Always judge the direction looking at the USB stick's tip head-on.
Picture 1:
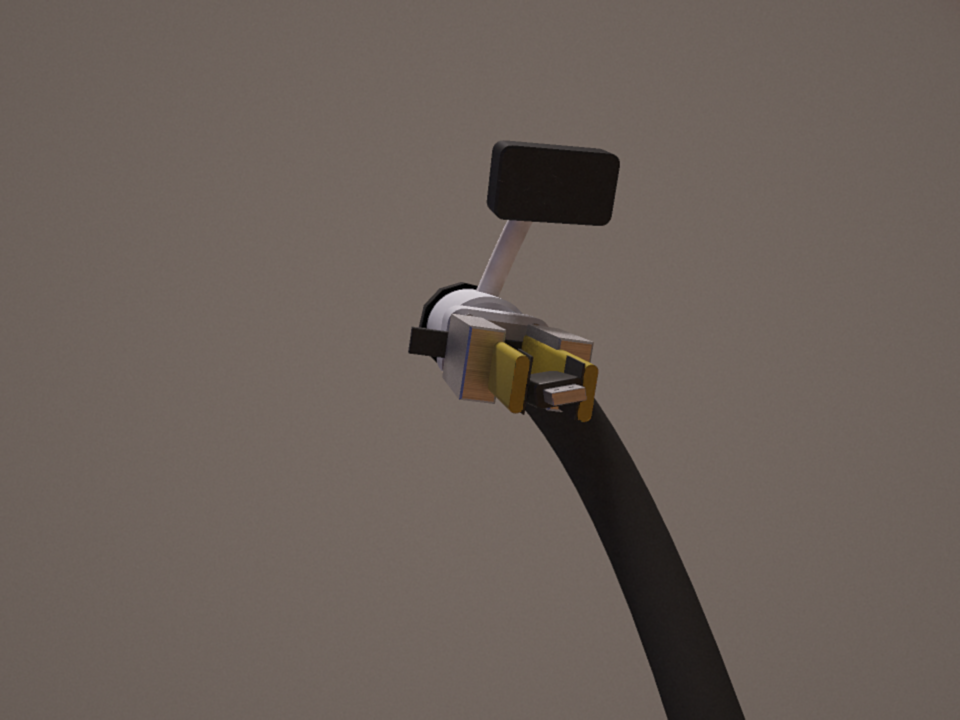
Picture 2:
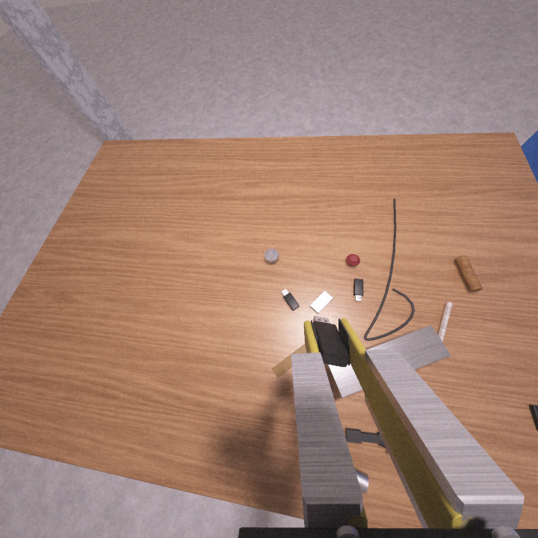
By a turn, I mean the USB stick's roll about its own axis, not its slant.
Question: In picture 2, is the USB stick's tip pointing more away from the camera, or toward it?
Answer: away

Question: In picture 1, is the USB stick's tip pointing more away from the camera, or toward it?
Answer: toward

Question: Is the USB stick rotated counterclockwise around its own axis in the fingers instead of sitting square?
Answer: yes

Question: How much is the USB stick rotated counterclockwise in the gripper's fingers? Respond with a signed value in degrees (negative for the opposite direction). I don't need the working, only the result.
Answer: 16
